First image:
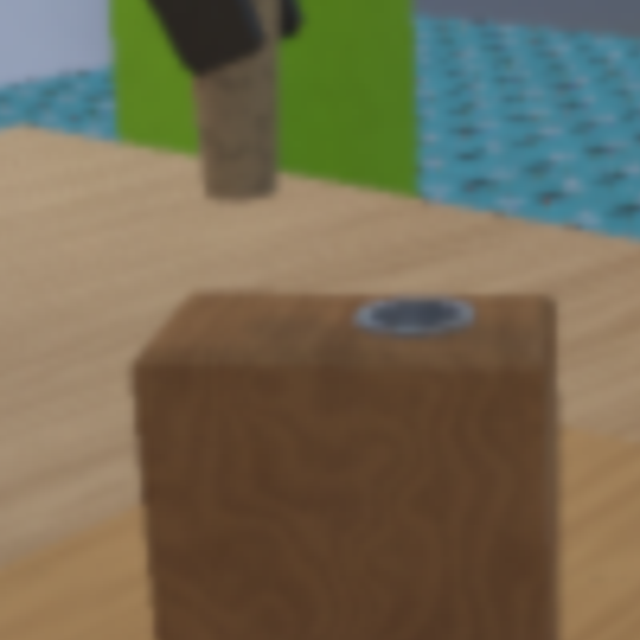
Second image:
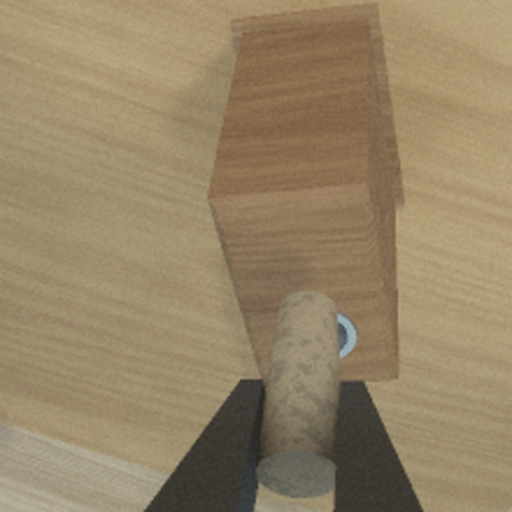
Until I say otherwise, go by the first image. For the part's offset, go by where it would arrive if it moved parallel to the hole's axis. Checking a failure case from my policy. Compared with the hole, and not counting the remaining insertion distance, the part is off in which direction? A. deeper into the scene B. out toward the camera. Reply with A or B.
A
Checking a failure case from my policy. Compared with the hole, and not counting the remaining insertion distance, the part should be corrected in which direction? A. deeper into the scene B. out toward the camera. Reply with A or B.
B
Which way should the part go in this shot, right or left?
It should go right.
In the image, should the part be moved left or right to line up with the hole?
Right
